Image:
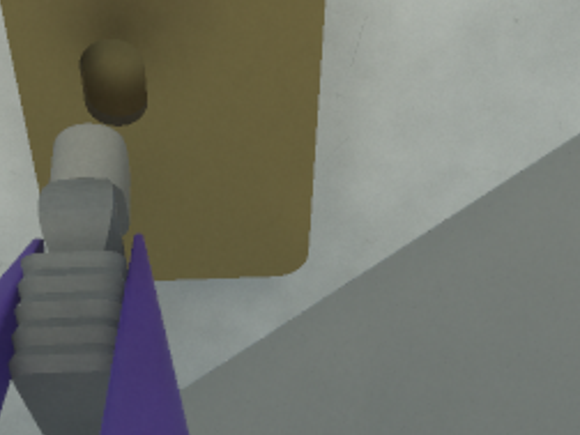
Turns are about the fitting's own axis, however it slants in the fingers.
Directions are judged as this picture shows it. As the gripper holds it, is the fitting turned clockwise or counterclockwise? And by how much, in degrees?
0°
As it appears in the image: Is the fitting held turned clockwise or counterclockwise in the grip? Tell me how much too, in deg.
0°
